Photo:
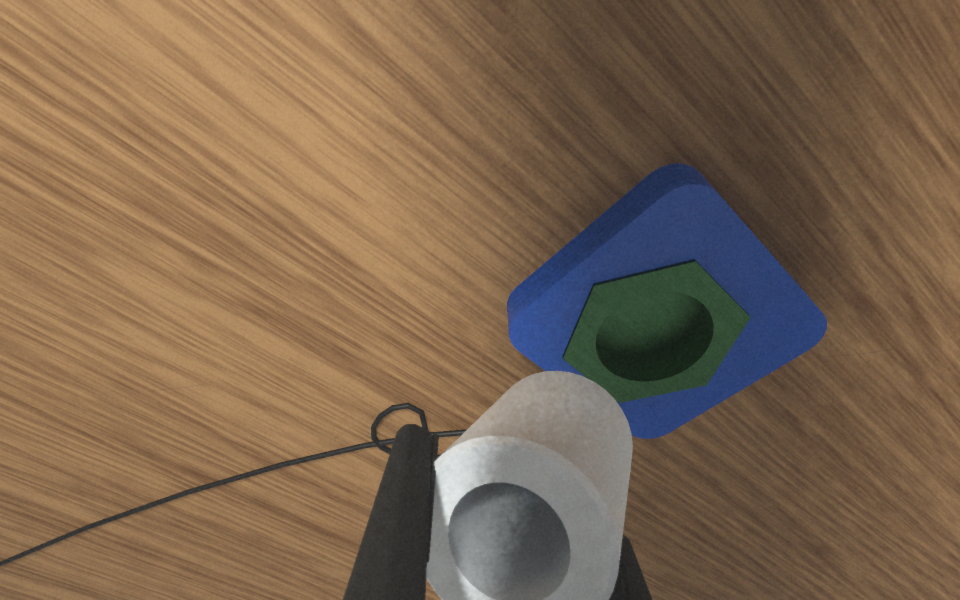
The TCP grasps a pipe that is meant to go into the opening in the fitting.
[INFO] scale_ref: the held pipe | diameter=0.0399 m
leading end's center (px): [558, 440]
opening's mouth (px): [654, 338]
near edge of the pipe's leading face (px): [545, 371]
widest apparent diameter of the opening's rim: 120 px
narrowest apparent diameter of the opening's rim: 87 px
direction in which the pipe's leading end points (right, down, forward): [0.31, -0.09, 0.95]
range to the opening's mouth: 20.0 cm
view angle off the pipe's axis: 22°
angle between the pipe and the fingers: 34°
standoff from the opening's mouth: 46 mm
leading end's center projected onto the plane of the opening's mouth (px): [543, 337]
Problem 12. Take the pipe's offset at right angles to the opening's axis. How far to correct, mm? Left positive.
-36 mm
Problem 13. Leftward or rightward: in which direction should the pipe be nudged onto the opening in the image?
Rightward
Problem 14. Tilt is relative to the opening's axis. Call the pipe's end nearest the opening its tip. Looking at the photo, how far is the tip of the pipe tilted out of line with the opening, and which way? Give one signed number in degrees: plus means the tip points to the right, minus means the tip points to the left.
8°
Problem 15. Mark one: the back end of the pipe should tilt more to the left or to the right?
right
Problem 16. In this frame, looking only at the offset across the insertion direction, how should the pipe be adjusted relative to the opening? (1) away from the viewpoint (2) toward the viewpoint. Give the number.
1
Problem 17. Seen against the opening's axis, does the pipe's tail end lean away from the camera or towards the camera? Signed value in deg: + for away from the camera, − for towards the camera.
-33
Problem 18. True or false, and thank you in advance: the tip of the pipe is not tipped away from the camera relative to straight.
False
